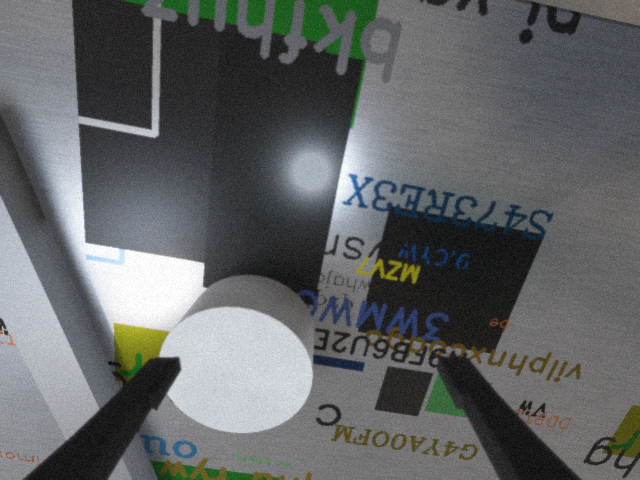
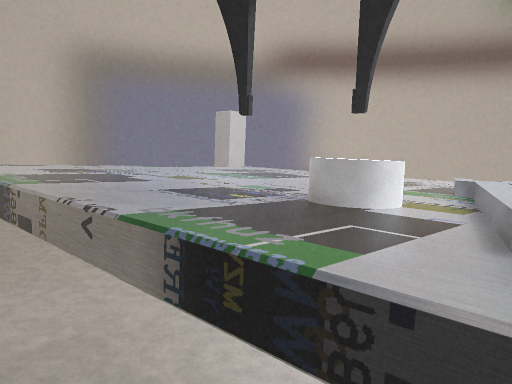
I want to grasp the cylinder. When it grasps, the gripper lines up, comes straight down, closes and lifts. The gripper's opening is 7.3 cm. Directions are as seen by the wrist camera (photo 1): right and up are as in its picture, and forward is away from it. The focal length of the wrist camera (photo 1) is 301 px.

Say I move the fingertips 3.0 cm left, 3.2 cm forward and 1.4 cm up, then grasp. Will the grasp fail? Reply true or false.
true

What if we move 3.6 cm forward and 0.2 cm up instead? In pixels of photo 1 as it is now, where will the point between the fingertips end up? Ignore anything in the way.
(312, 320)

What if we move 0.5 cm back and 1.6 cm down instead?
(308, 430)

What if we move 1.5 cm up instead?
(308, 309)

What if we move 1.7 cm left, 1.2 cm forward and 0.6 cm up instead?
(257, 328)
